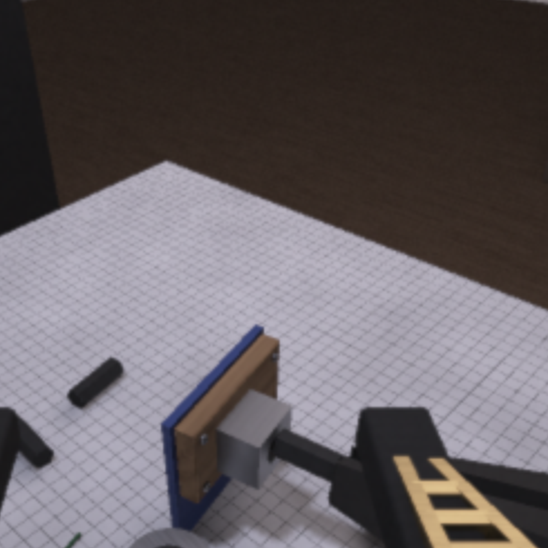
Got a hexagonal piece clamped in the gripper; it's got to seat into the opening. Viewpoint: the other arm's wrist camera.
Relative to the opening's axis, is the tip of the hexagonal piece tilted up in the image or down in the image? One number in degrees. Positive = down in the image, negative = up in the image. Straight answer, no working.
-1
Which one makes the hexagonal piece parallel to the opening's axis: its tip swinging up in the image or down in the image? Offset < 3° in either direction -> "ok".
ok
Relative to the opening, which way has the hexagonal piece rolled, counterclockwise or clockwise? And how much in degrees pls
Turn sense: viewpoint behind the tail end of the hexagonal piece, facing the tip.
Can't tell exactly from this view: somewhere between 11° clockwise and 22° counterclockwise. A closer look or another angle would help.
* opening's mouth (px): [275, 448]
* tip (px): [278, 442]
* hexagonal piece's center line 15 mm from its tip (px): [313, 458]
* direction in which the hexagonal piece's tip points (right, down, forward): [-0.84, -0.36, 0.42]
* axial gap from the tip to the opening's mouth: 0.4 mm
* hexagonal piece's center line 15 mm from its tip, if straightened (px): [313, 457]
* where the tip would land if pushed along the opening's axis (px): [277, 441]
